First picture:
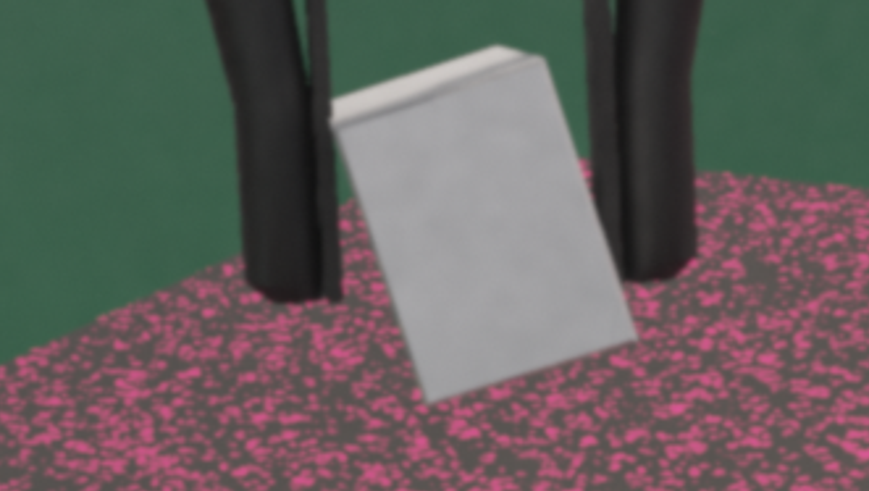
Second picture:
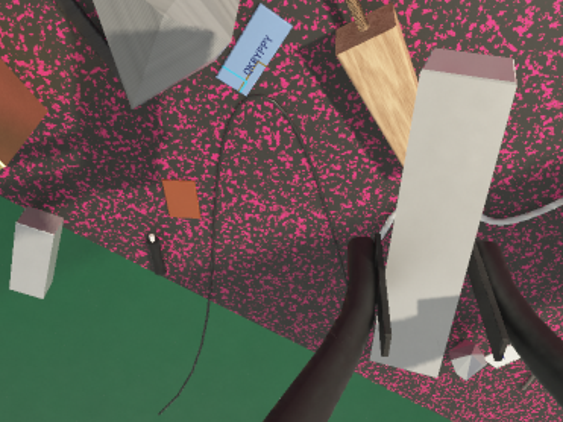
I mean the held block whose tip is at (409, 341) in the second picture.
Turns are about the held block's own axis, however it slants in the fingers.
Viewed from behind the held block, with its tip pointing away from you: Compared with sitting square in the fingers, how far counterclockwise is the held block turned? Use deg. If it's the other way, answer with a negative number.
-15
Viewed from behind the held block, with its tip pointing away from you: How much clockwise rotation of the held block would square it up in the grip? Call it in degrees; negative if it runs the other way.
-15
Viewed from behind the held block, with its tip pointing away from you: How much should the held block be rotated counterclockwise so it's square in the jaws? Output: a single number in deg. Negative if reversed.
15
